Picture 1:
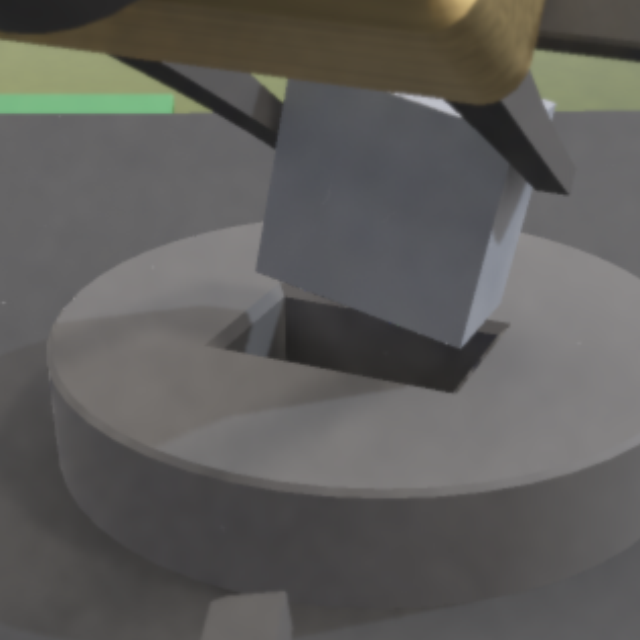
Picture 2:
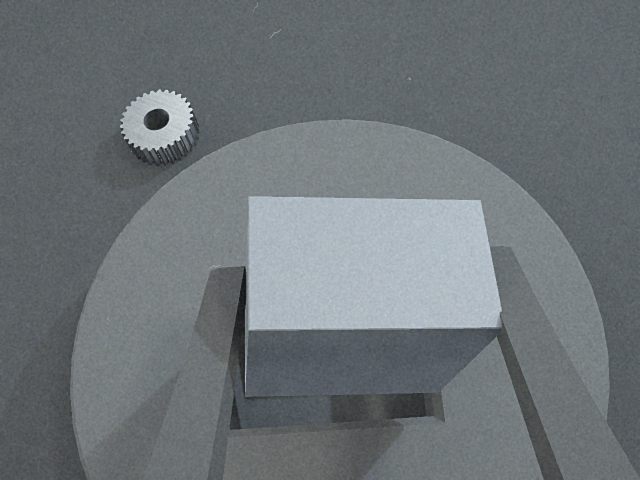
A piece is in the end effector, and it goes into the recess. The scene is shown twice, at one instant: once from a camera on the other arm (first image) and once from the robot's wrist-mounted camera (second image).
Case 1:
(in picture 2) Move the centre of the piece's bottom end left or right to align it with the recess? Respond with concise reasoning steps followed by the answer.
Lower end at (339, 340), recess at (326, 357)
Gap along the axis ≈ 9.8 mm
Pushed straight in, it lands at (341, 352)
Its miss has a component of 15.5 px right
Scale that way ≈ 4.3 px/mm
Offset = 15.5 / 4.3 = 3.6 mm
Answer: left

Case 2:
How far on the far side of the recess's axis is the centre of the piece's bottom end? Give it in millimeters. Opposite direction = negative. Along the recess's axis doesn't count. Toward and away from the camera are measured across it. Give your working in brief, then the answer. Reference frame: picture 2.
Picture 2: lower end at (339, 340), recess at (326, 357)
Picture 1: lower end at (380, 288), recess at (361, 334)
Let g be the gap along the axis, d the offset away from picture 2's camera, and s the offset to the right in picture 2
s ≈ 3.6 mm
In picture 2 it looks 2.9 mm out along the axis: 0.28 g + 0.96 d - 0.04 s = 2.9
In picture 1 it looks 8.6 mm out along the axis: 0.91 g + 0.4 d - 0.1 s = 8.6
Solving: g = 9.7 mm, d = 0.3 mm
Answer: 0.3
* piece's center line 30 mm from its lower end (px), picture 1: (414, 136)
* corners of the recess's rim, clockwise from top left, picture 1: (218, 343), (284, 287), (498, 325), (449, 387)
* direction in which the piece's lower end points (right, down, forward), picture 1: [-0.22, 0.80, 0.56]
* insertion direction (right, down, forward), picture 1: [-0.03, 0.84, 0.54]
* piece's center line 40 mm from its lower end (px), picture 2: (373, 260)
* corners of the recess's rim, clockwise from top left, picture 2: (228, 305), (419, 290), (435, 414), (227, 428)
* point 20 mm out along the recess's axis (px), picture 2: (320, 330)
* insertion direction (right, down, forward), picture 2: [0.08, 0.43, 0.90]
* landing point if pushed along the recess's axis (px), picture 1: (380, 335)
